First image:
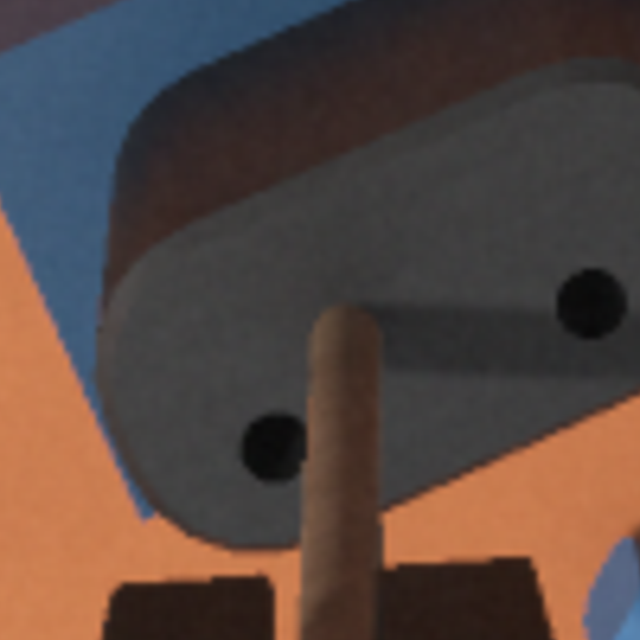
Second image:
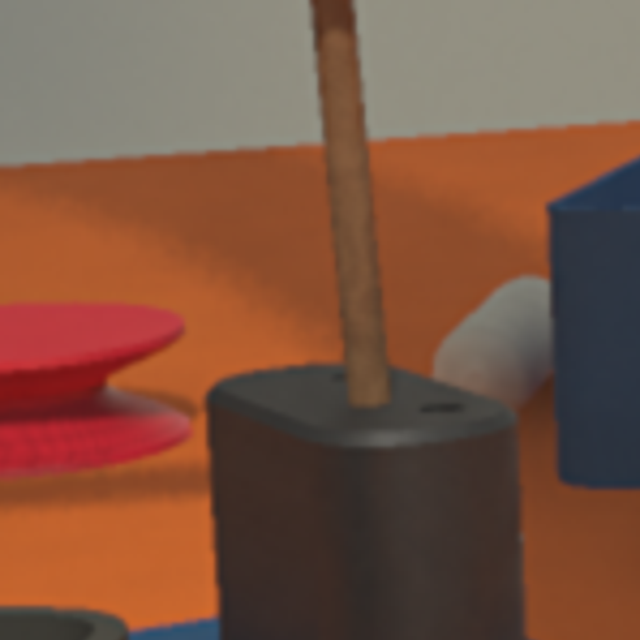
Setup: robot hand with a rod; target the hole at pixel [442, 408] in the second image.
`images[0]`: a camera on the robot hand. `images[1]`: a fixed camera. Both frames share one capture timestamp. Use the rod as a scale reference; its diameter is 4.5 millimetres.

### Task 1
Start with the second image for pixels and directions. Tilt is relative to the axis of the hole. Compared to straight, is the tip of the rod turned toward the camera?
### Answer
No
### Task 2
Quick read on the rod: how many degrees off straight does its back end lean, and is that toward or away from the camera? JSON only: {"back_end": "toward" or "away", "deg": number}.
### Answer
{"back_end": "toward", "deg": 3}
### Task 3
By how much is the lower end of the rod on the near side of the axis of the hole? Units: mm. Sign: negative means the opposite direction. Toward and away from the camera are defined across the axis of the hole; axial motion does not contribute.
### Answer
-4.4
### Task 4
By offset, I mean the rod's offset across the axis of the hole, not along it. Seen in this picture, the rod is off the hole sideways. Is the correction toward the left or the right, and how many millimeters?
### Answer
Toward the right, 7.5 mm
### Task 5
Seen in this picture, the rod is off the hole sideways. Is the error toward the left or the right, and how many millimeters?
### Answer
Toward the left, 7.5 mm
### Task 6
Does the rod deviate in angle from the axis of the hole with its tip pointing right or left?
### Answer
right
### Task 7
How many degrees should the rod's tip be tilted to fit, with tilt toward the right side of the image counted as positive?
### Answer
-2°
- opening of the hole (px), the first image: [276, 447]
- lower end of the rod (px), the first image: [345, 338]
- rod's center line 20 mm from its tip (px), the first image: [343, 480]
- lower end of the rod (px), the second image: [370, 401]
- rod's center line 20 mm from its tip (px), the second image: [352, 214]
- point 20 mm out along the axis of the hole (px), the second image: [432, 217]
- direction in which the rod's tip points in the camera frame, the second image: [0.09, 0.96, 0.25]
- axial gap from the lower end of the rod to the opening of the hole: 0.3 mm
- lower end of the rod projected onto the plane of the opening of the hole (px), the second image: [370, 404]
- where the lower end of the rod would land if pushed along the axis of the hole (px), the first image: [345, 336]
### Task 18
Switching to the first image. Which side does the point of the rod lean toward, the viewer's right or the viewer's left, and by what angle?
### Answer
The viewer's right, 3°
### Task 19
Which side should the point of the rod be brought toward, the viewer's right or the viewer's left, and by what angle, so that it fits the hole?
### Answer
The viewer's left, 3°
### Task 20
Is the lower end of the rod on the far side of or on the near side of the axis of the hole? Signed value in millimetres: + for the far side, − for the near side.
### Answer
-7.0
